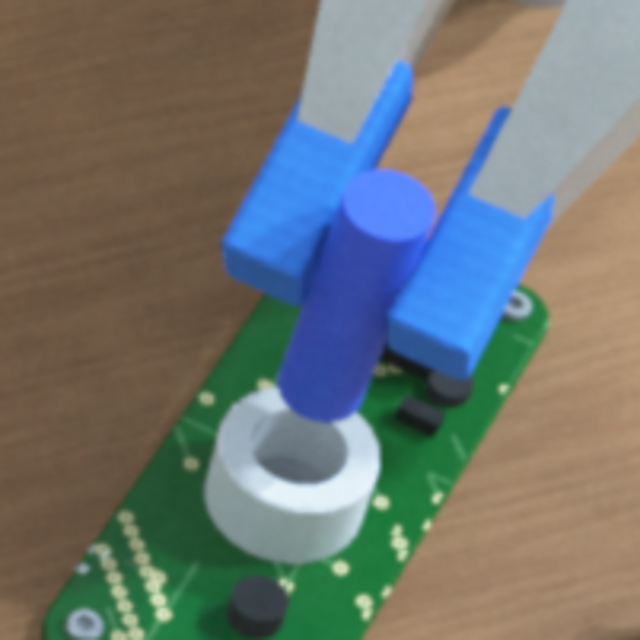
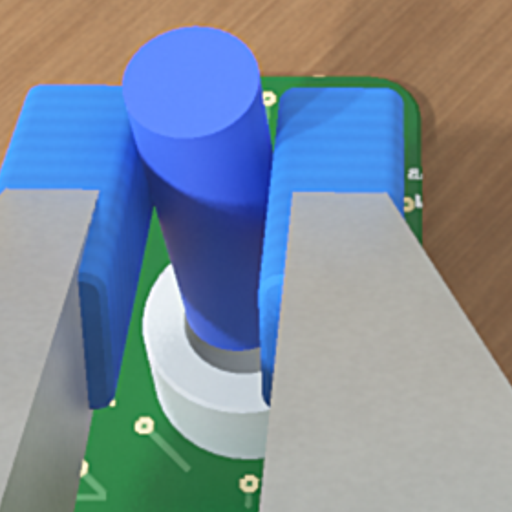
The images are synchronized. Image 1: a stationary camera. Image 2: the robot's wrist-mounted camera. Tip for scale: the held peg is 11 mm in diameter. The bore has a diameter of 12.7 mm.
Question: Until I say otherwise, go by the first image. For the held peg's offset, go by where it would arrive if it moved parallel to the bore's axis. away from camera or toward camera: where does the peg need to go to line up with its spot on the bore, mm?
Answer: toward camera, 3 mm
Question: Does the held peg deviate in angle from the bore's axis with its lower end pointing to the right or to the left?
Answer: left
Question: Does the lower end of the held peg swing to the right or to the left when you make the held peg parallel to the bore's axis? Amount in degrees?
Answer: 3° right
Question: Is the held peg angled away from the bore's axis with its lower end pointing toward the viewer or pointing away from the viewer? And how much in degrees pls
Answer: 1° away
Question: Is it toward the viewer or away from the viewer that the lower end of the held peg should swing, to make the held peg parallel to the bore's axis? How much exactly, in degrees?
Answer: 1° toward
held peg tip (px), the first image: (319, 388)
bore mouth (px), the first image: (299, 447)
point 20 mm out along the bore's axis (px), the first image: (329, 347)
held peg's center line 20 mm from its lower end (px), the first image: (357, 288)
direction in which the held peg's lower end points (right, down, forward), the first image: [-0.07, 0.59, 0.81]
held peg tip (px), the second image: (241, 300)
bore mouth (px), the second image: (246, 317)
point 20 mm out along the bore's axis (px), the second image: (232, 212)
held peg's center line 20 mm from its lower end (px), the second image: (215, 186)
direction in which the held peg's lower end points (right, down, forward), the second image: [0.06, 0.54, 0.84]
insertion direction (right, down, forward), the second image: [0.01, 0.54, 0.84]
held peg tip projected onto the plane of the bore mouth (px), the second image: (247, 343)
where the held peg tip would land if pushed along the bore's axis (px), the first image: (307, 431)
